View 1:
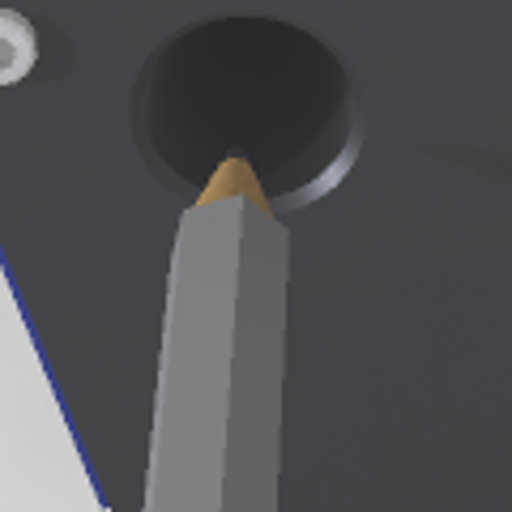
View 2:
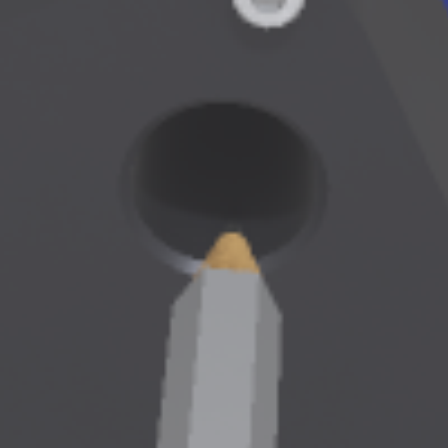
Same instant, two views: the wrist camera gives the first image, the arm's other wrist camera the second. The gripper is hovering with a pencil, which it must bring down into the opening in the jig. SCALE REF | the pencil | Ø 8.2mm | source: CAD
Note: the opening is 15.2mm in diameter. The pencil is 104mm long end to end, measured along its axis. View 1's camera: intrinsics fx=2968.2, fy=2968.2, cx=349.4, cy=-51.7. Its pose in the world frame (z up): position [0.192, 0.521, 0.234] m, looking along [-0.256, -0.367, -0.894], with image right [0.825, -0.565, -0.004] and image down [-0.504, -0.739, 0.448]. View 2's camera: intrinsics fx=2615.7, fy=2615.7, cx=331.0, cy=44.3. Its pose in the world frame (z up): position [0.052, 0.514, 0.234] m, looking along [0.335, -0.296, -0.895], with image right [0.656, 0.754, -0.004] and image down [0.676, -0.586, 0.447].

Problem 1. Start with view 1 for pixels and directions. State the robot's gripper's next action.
It's lined up and straight, so guide it straight in.
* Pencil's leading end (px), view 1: [237, 151]
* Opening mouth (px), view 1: [247, 115]
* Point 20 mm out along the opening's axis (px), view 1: [237, 267]
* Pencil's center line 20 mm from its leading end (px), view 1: [224, 311]
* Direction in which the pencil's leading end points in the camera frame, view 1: [0.01, -0.45, 0.89]
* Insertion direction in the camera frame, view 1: [0.00, -0.45, 0.89]
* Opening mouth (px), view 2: [223, 190]
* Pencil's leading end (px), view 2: [233, 226]
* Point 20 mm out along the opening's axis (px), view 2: [212, 323]
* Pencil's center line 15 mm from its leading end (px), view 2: [225, 330]
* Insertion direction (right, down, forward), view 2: [0.00, -0.45, 0.89]
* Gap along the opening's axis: 0.0069 m
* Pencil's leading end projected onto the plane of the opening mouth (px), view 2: [236, 183]
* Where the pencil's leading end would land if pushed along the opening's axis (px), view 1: [240, 102]
